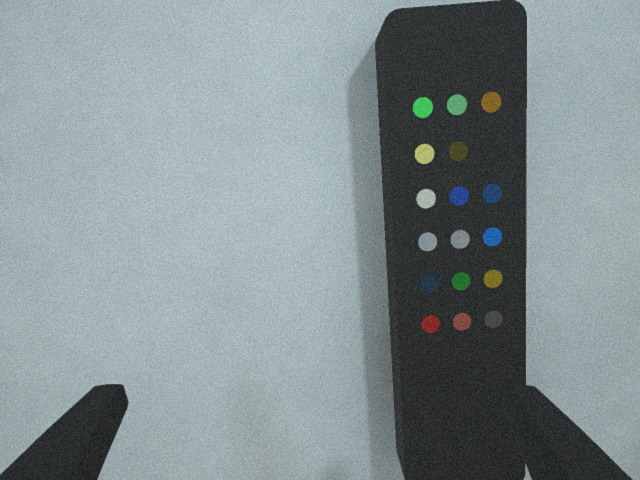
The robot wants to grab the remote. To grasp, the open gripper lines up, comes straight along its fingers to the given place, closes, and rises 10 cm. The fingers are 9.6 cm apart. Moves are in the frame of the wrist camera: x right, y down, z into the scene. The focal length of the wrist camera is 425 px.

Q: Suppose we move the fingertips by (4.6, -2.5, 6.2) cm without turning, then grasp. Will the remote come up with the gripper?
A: Yes.

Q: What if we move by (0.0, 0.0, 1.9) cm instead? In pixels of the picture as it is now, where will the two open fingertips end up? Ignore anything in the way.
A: (155, 370) and (476, 371)

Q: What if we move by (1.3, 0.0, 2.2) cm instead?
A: (202, 367) and (515, 368)

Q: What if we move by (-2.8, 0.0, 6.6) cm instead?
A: (131, 335) and (365, 335)
